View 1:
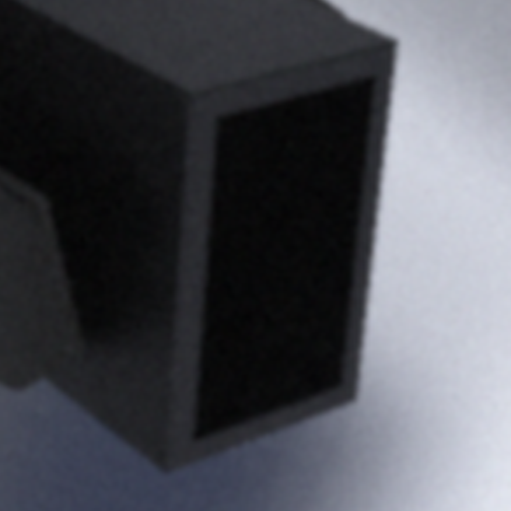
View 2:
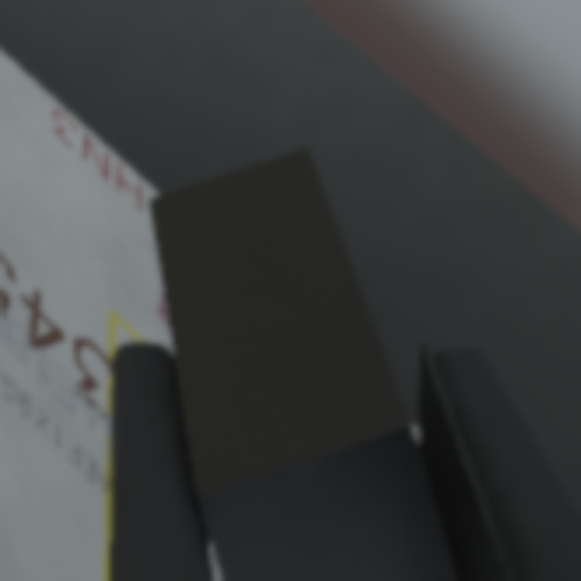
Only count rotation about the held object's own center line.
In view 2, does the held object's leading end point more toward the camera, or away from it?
away
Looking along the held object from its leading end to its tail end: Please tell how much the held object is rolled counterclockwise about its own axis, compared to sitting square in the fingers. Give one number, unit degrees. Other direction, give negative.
-17
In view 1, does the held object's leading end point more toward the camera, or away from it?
toward
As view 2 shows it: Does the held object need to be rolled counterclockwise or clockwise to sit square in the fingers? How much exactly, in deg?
clockwise, 17 deg
